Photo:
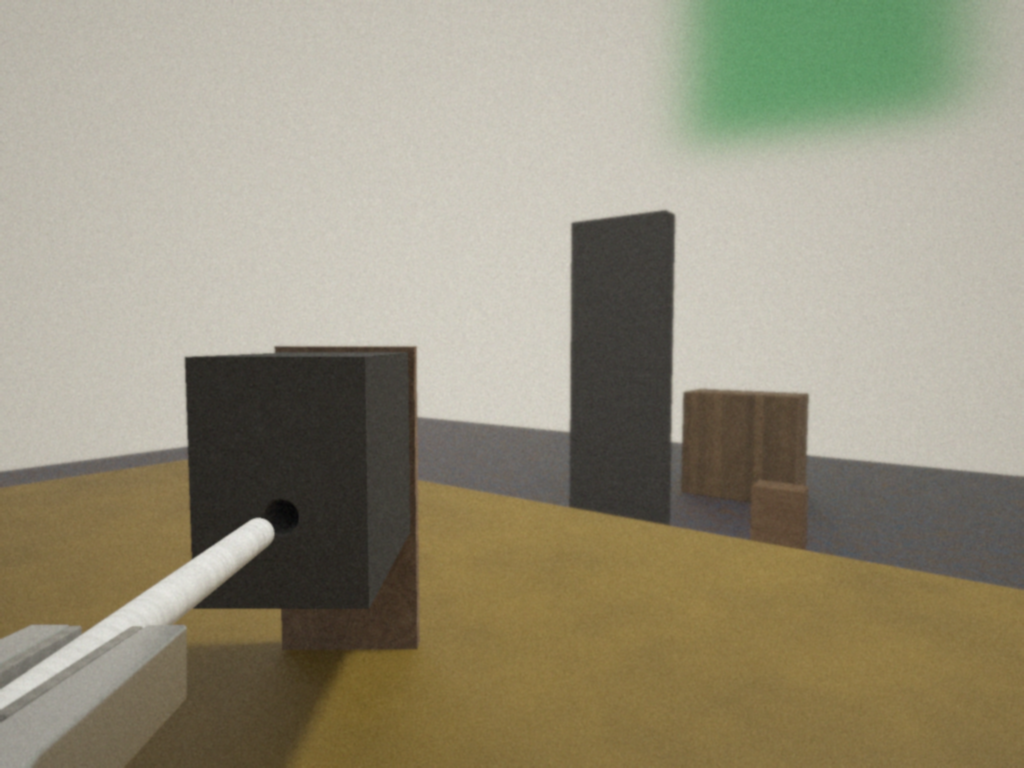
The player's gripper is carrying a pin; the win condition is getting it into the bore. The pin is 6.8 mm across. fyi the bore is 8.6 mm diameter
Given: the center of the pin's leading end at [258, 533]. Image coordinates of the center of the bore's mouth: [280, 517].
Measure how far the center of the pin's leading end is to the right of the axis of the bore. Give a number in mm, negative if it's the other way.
-0.7

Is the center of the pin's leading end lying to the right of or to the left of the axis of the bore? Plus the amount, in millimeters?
Left, 0.7 mm
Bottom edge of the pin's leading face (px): [259, 548]
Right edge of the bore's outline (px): [298, 517]
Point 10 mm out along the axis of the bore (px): [264, 530]
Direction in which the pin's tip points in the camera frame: [0.00, -0.07, 1.00]
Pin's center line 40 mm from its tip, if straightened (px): [156, 611]
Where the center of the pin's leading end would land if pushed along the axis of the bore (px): [277, 518]
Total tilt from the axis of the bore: 0°
